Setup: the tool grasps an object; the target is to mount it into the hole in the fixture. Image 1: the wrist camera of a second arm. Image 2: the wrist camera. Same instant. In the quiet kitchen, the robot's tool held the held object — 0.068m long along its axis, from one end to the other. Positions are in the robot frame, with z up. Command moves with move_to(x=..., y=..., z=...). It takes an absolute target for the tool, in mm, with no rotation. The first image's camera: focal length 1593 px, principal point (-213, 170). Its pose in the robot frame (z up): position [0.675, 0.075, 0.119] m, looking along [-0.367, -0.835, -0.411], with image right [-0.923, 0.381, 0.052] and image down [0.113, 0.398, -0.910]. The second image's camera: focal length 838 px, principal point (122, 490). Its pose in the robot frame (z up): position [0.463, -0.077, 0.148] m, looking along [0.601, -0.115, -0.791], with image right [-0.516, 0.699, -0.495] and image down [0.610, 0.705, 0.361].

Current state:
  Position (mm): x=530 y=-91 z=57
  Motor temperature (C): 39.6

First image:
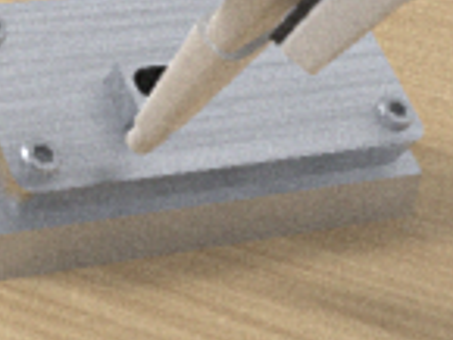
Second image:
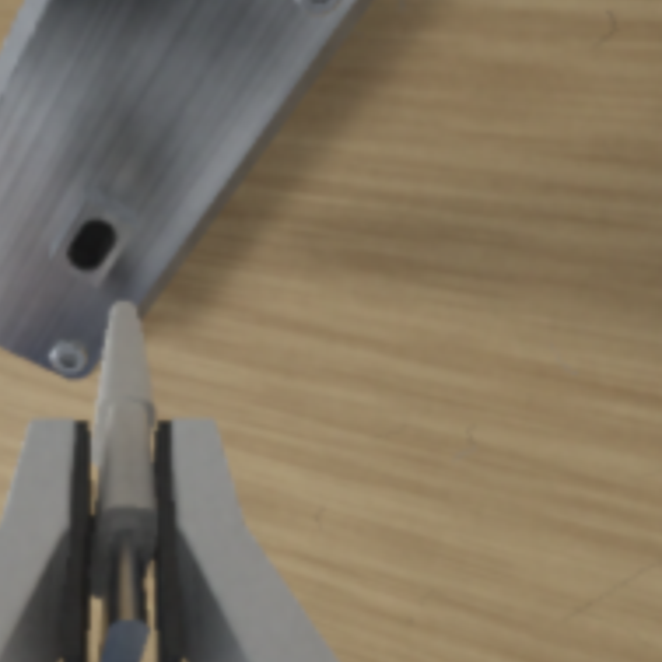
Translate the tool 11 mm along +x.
move_to(x=541, y=-91, z=57)
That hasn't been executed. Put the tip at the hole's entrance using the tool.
move_to(x=521, y=-101, z=62)
